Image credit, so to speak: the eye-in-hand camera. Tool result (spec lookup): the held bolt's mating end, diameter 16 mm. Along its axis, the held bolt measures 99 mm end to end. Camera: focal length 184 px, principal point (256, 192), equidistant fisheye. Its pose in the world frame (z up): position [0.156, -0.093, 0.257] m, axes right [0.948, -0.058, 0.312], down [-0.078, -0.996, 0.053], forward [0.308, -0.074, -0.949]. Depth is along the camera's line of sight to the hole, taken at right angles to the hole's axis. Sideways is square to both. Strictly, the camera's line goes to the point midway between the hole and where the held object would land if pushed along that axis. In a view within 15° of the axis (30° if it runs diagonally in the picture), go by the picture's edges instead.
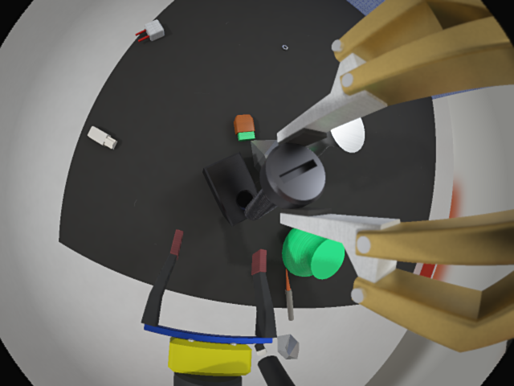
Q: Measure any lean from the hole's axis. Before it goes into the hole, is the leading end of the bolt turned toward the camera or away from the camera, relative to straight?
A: away
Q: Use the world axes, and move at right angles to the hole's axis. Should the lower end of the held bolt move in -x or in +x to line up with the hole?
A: -x
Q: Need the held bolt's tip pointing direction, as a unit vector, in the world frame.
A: [0.04, -0.34, -0.94]
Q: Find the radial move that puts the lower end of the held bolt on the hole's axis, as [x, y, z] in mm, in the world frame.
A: [-4.6, 12.0, 0.0]
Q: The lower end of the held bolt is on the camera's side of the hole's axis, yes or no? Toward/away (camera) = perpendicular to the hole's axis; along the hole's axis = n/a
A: no
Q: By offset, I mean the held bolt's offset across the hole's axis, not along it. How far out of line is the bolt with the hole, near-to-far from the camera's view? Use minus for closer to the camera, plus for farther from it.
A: +9.8 mm
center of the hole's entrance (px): (245, 199)
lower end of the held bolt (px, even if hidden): (252, 212)
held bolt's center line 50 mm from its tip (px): (267, 198)
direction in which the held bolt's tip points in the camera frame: [-0.23, 0.29, 0.93]
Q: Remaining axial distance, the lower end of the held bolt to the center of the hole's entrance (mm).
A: Can't tell exactly from this far: about 0 to 19 mm. A closer look would help.
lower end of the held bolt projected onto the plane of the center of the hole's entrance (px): (251, 211)
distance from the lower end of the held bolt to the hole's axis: 12.8 mm
